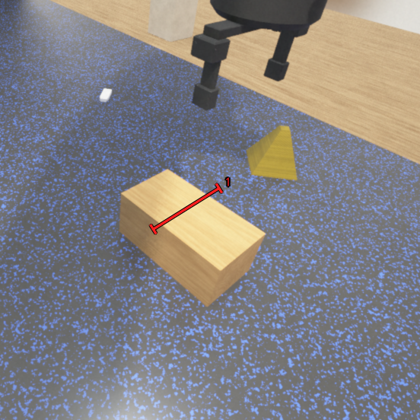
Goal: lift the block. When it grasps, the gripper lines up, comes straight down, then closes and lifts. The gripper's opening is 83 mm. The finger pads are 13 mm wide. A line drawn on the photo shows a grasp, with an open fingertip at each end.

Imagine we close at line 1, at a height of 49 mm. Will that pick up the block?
No.
